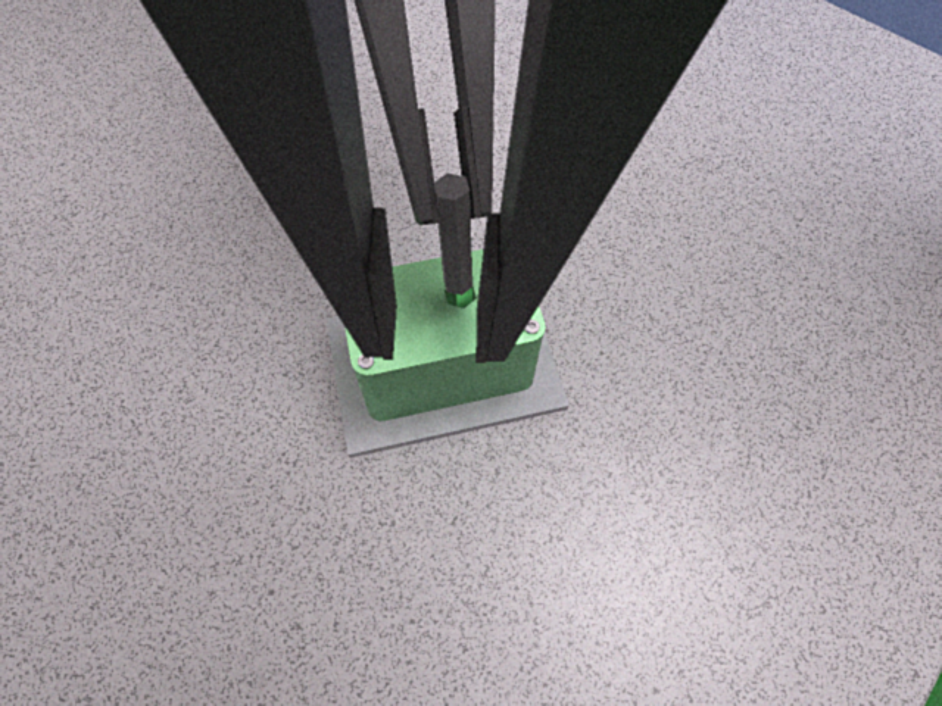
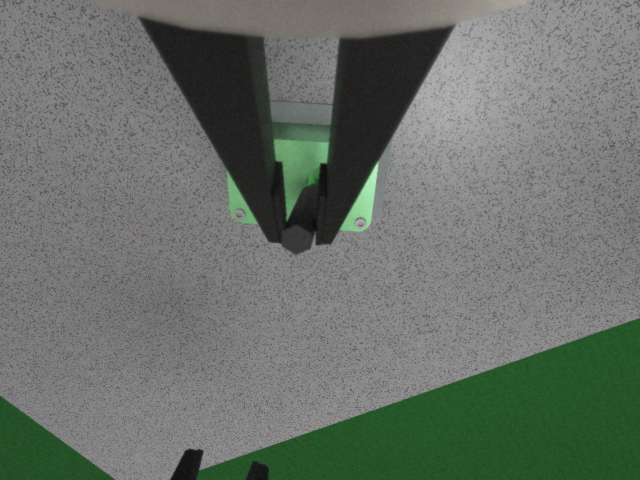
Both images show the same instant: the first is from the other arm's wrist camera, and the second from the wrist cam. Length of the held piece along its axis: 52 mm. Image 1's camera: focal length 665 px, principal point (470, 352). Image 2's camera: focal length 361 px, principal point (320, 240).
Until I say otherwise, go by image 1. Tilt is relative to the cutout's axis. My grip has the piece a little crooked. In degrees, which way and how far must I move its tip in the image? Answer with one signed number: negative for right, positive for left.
2°
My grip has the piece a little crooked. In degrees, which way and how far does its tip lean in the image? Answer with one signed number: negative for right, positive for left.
-2°
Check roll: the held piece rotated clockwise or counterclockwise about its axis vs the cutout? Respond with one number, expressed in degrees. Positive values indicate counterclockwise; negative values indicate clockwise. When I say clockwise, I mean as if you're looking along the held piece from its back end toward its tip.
0
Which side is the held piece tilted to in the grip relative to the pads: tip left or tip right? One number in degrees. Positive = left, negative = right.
-6
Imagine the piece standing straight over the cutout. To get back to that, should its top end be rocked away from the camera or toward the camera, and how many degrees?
Toward the camera, 2 degrees.
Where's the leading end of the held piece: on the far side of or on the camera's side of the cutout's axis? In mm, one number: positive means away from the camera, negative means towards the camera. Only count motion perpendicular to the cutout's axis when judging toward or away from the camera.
-3.3
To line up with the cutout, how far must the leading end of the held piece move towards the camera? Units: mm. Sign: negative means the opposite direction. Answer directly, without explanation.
-3.3
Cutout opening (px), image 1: (460, 294)
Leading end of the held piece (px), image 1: (458, 283)
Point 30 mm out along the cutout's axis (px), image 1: (459, 249)
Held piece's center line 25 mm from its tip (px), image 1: (455, 241)
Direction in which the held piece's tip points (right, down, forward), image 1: [0.02, 0.49, 0.87]
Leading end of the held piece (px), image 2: (312, 195)
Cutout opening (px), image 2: (318, 180)
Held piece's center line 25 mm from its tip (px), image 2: (306, 213)
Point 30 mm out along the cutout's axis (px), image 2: (313, 202)
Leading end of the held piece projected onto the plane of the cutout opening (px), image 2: (315, 186)
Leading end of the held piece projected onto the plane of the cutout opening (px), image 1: (458, 301)
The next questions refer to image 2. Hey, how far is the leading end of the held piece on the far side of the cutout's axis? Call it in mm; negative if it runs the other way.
3.3
